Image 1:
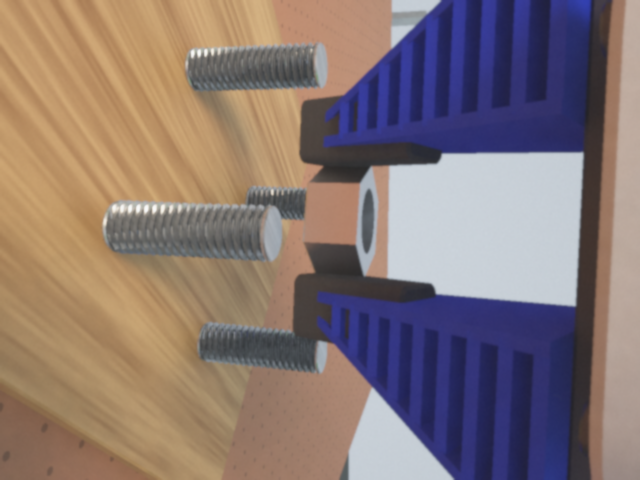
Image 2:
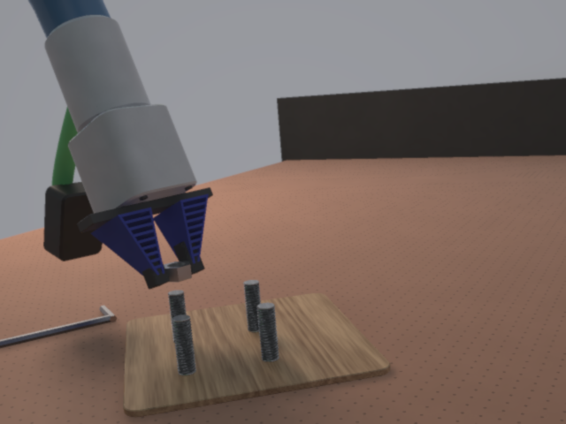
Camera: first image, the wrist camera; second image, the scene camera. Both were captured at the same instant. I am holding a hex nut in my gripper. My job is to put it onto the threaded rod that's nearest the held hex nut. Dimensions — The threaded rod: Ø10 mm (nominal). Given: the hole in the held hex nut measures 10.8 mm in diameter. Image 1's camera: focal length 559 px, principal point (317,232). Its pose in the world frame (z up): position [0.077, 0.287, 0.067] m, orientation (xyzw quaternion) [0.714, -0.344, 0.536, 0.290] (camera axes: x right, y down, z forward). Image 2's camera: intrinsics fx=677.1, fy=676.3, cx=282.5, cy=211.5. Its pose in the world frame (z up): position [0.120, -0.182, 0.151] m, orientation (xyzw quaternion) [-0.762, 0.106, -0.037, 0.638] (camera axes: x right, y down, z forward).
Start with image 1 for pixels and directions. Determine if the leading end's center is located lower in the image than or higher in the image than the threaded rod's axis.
Higher
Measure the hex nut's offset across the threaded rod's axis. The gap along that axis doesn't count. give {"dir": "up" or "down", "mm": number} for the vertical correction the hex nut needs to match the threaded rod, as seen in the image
{"dir": "down", "mm": 2.8}
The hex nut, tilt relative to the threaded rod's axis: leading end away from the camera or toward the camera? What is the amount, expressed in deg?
1 degree away
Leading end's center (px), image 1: (318,219)
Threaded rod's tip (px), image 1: (273,233)
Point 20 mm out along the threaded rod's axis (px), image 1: (390,239)
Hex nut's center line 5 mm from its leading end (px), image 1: (347,220)
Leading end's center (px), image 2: (178,278)
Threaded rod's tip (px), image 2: (175,292)
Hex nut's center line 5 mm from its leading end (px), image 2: (177,270)
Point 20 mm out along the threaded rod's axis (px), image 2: (172,259)
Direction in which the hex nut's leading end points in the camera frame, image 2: [0.10, 0.98, 0.17]
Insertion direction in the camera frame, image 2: [0.08, 0.98, 0.18]
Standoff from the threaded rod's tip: 7.8 mm
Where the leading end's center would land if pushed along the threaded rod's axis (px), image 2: (179,290)
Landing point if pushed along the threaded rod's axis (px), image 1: (274,217)
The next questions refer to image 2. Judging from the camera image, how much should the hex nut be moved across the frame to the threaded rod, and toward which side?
2.2 mm toward the left
